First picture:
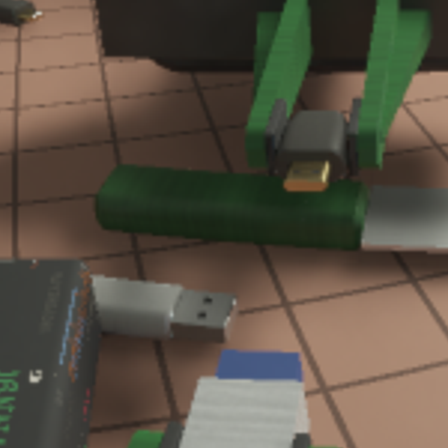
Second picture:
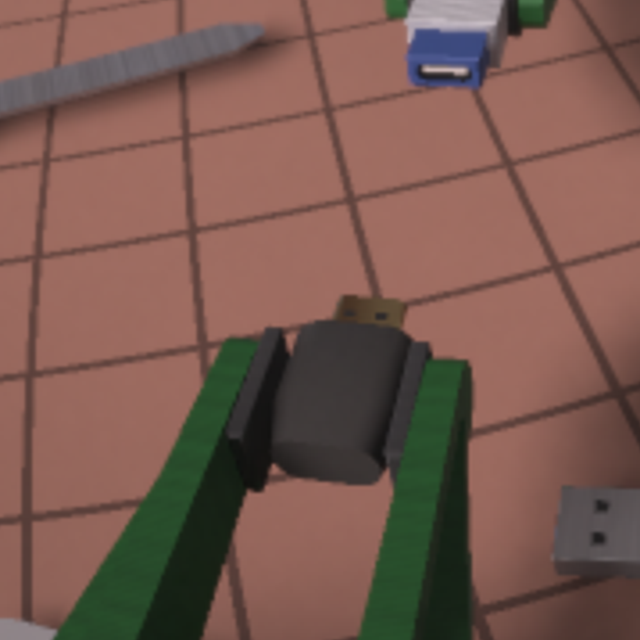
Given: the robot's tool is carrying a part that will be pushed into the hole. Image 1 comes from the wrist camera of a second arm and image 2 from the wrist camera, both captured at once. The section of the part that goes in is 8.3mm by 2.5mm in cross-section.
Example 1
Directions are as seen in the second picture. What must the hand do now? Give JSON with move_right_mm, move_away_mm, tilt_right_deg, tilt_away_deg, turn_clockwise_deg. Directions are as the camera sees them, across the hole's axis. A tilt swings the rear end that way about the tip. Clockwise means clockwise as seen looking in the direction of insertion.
{"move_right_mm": 0.0, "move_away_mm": 0.0, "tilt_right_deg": 0, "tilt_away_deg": 0, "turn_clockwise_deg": 0}

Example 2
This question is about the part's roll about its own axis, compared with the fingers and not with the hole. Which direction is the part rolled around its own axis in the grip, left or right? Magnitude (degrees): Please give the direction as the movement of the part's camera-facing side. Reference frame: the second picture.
0 deg
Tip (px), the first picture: (304, 185)
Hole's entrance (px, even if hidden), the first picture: (263, 363)
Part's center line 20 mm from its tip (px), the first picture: (317, 134)
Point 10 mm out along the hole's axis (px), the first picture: (273, 320)
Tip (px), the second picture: (373, 303)
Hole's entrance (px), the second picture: (443, 73)
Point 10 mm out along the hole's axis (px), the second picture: (431, 111)
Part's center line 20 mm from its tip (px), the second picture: (334, 431)
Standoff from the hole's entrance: 50 mm
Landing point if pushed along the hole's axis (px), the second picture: (444, 73)
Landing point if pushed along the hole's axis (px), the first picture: (263, 363)
